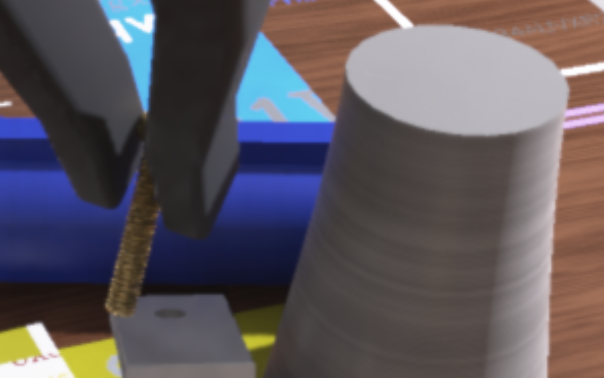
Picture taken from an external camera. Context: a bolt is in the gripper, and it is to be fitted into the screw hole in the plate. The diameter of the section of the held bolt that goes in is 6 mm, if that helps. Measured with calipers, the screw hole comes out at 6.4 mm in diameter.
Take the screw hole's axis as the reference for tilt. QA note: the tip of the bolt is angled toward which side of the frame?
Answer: Left
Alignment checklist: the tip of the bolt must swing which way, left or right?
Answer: right
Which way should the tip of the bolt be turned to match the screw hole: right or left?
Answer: Right
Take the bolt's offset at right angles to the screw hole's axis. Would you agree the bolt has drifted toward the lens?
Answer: Yes
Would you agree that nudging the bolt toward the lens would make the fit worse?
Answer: Yes
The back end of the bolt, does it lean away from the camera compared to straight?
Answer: No
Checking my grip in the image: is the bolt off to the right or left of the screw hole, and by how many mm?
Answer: Left, 10.0 mm
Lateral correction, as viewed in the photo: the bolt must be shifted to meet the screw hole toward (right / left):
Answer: Right
